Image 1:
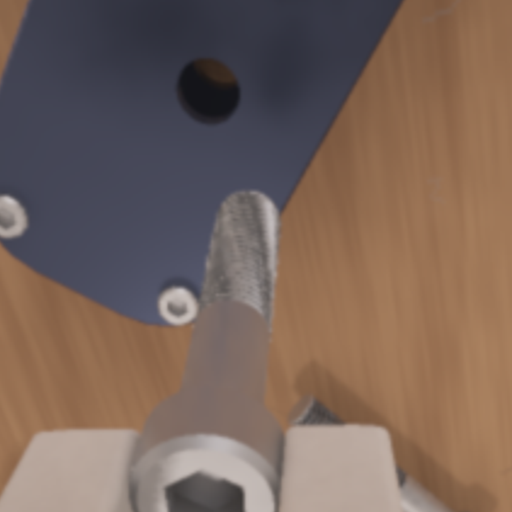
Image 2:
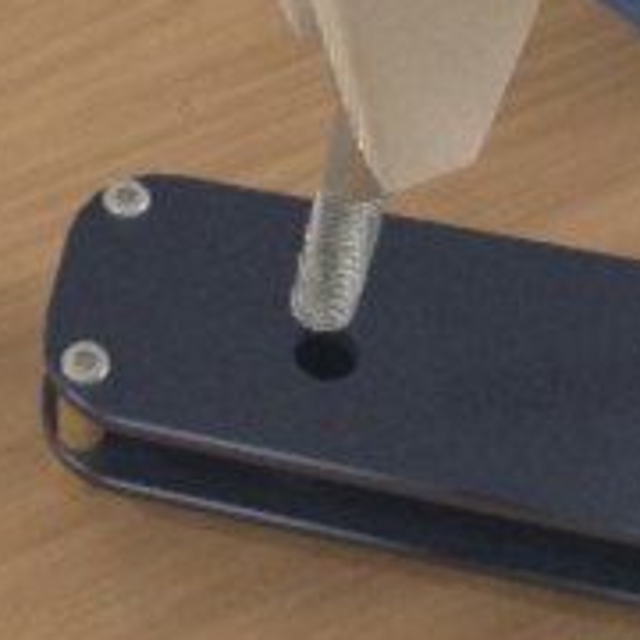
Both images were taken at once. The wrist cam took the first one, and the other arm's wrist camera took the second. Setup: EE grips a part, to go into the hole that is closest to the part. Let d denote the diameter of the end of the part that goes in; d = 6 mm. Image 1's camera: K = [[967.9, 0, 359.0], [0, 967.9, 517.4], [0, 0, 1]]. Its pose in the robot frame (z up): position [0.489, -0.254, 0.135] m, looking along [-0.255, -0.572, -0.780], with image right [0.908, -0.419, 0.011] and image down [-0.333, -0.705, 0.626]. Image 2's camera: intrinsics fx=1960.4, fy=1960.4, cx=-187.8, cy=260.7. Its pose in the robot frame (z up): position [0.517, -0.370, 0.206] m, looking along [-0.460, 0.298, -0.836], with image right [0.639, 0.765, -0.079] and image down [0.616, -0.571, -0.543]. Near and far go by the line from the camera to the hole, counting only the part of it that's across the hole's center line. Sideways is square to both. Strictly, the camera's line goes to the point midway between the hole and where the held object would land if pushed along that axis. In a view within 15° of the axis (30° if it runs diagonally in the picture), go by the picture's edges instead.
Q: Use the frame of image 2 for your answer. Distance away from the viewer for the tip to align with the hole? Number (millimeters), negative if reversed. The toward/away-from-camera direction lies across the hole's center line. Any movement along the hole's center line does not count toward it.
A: +7.9

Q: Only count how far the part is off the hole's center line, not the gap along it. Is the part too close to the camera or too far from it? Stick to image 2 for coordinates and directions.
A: Too close
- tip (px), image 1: (249, 220)
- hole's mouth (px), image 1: (208, 91)
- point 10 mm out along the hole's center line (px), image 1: (197, 120)
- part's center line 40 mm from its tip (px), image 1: (209, 479)
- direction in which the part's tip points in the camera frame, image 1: [-0.03, -0.64, 0.77]
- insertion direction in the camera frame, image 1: [-0.01, -0.63, 0.78]
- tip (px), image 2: (322, 305)
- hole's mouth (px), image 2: (325, 352)
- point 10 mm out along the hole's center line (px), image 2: (339, 302)
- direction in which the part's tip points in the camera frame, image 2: [0.09, 0.53, 0.85]
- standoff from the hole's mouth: 20.9 mm
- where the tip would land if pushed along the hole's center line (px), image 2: (294, 412)
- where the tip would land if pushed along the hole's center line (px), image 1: (264, 147)
